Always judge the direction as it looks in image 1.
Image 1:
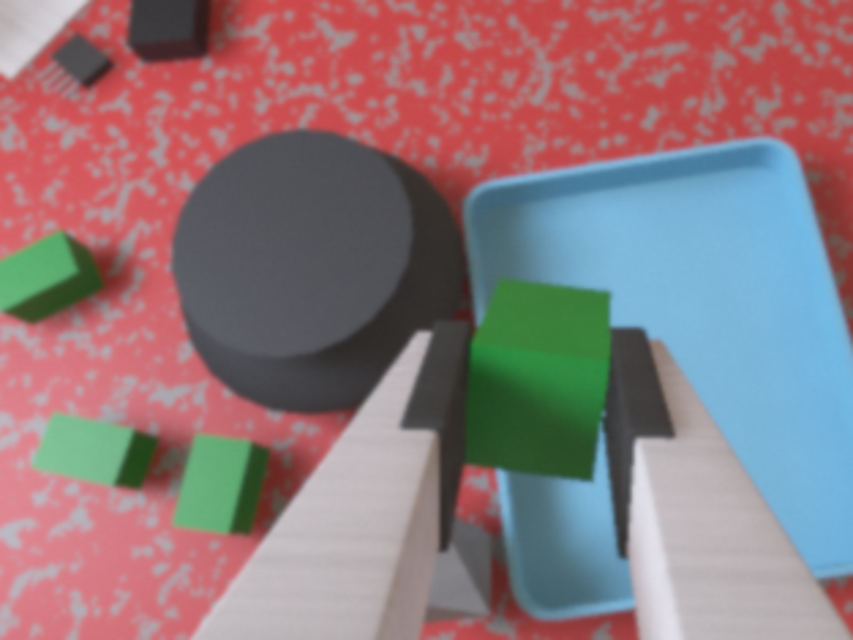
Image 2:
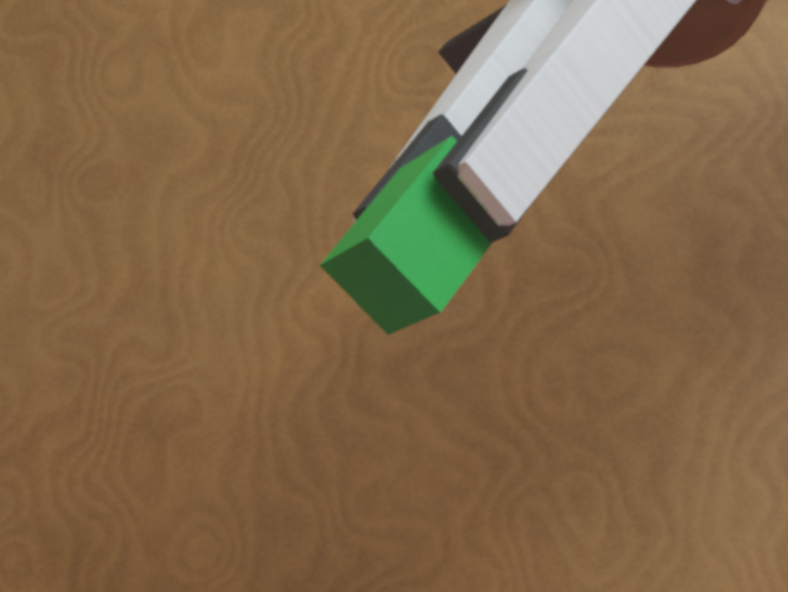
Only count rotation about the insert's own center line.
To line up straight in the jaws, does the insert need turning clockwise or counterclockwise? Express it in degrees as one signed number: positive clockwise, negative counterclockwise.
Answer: -4
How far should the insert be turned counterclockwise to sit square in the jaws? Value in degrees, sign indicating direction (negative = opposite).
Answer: 4
